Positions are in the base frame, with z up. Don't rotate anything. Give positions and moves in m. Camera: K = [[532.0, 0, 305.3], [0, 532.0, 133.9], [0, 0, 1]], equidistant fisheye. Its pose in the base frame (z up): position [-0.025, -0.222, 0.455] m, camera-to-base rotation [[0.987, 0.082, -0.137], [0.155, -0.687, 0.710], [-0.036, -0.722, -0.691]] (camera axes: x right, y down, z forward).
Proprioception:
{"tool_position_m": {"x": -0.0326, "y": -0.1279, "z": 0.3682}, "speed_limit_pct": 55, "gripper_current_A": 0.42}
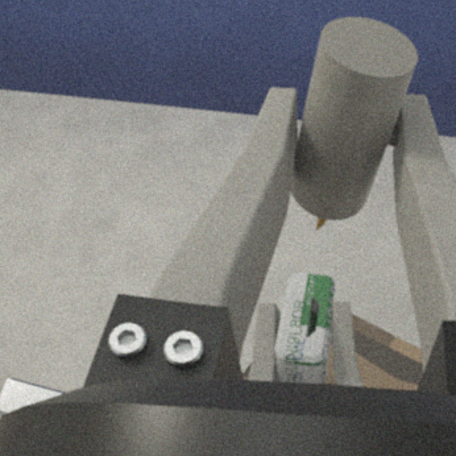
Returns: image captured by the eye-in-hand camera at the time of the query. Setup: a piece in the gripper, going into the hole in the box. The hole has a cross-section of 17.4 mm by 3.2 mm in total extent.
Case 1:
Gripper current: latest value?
0.42 A
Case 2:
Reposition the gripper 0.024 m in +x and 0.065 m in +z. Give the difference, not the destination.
{"x": 0.0240, "y": 0.0000, "z": 0.0650}
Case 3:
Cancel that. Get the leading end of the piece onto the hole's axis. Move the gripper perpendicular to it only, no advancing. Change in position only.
{"x": -0.0028, "y": 0.0043, "z": -0.0005}
